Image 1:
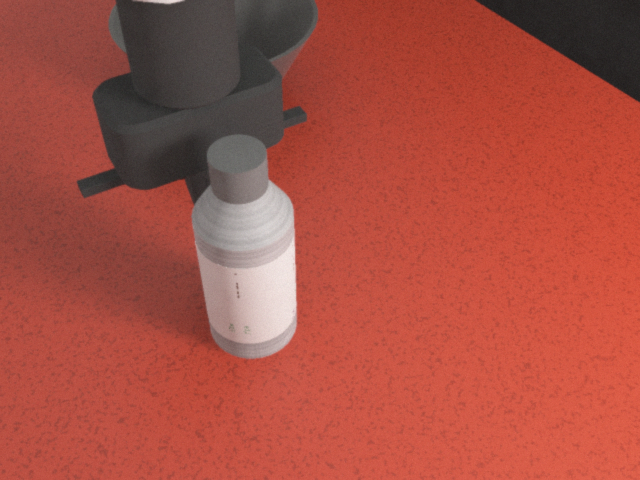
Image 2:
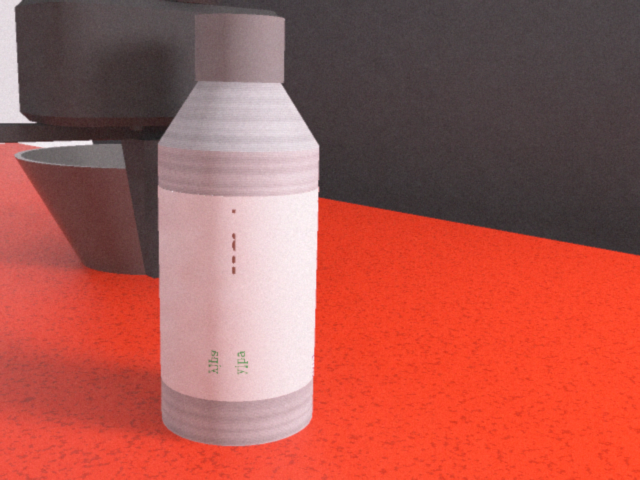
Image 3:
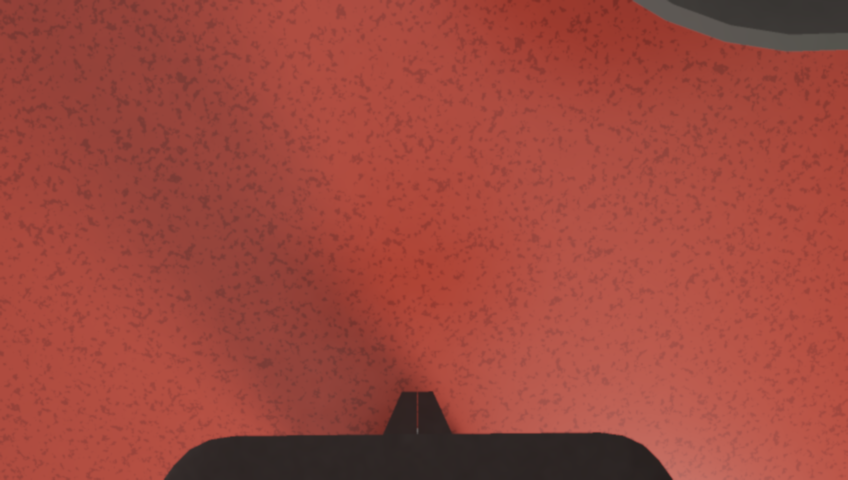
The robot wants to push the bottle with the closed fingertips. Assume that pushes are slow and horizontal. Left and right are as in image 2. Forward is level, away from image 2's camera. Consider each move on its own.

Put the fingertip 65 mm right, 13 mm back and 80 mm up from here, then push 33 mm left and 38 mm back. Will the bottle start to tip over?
Yes.

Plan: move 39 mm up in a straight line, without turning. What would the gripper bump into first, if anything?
Nothing

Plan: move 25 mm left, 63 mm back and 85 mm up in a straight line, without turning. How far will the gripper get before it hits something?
All the way

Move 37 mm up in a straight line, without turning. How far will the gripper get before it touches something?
All the way
